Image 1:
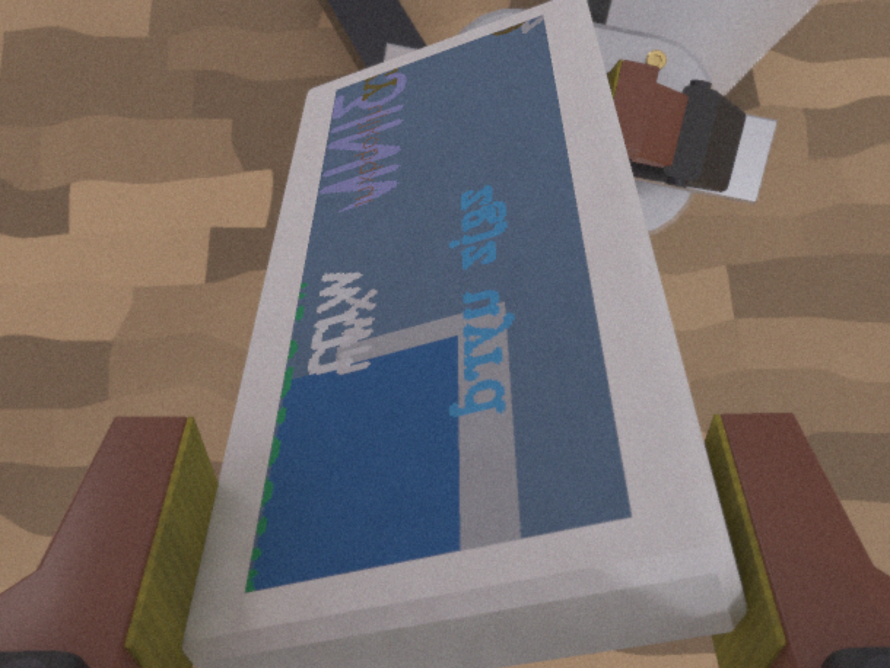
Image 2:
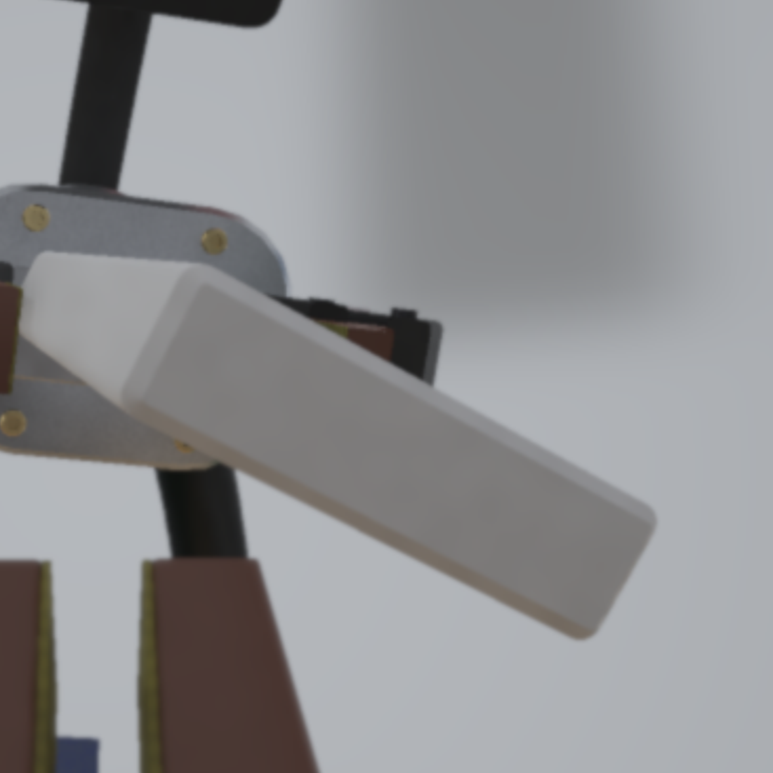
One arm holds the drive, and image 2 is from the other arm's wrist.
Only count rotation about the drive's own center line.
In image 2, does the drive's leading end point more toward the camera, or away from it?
Toward
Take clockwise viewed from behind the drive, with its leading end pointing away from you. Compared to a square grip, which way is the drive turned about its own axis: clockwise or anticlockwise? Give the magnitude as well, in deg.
20° anticlockwise
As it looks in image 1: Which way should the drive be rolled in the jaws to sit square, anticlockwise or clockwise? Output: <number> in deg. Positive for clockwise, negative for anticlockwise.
+20
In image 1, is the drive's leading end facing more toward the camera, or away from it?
Away
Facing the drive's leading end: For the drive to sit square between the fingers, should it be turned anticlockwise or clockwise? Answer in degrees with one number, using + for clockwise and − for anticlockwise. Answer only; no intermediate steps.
-20
